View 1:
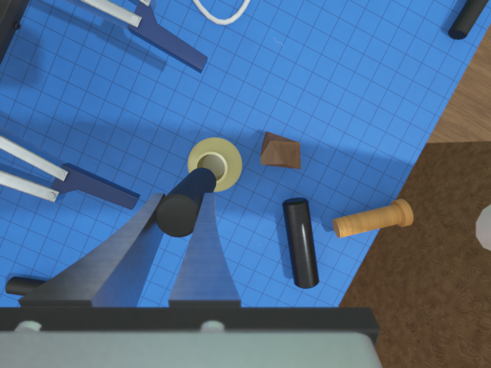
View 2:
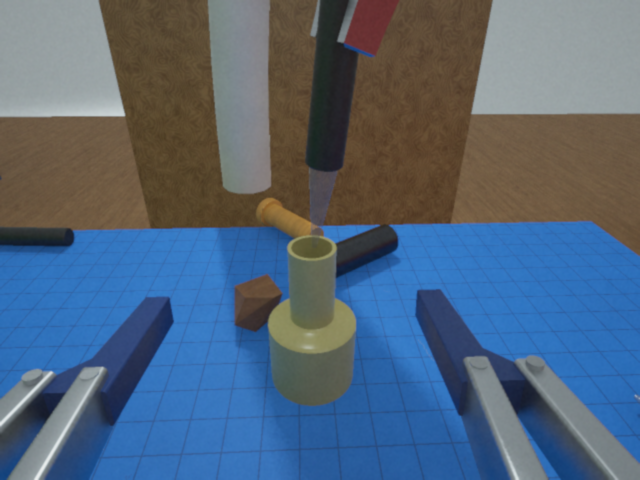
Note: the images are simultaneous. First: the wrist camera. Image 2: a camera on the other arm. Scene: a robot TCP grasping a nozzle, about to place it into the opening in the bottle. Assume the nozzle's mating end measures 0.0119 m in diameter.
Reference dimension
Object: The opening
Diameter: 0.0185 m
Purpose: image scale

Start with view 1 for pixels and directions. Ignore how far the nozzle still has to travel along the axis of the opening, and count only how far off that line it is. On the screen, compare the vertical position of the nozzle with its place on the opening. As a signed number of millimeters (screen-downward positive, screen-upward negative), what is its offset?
+1.0 mm

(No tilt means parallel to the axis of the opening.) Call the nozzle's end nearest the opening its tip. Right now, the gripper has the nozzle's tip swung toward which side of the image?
Right

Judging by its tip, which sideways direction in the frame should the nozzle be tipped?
Left

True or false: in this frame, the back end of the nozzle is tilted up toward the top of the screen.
False
